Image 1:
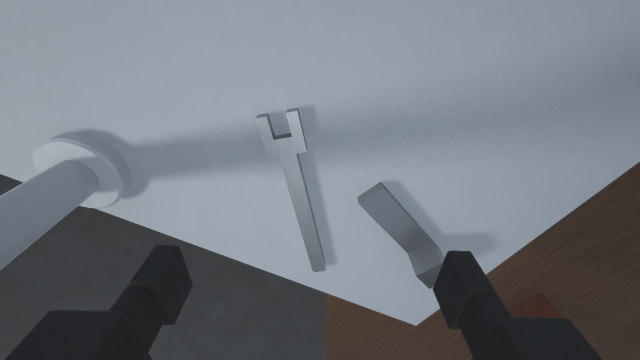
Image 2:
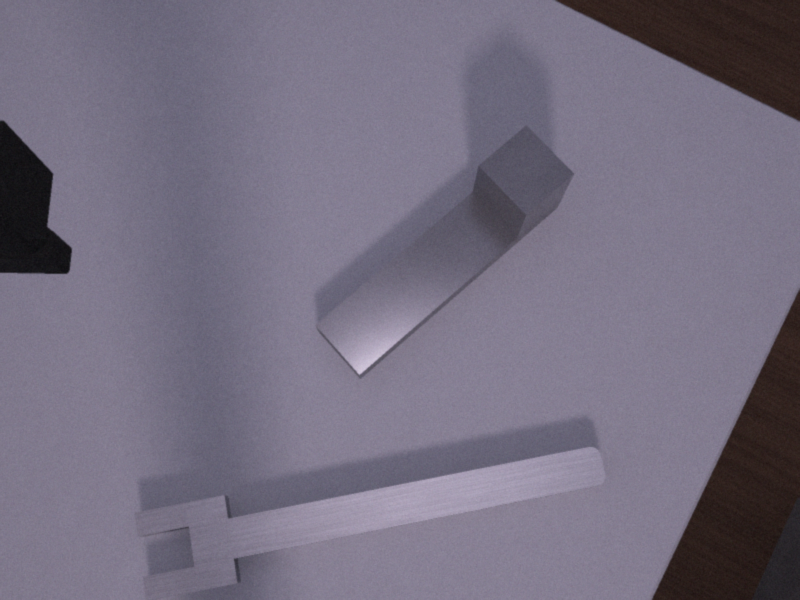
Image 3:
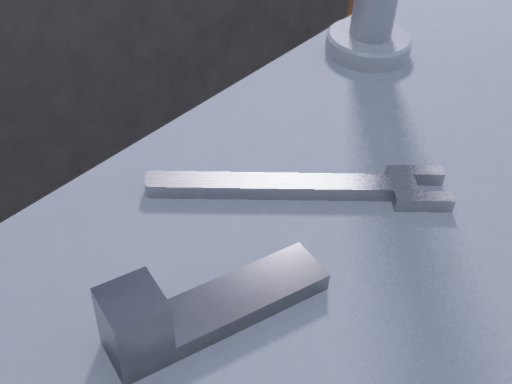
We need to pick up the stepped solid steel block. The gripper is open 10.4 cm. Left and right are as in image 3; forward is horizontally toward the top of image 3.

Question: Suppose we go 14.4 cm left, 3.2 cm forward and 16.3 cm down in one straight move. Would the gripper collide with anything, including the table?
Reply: No.
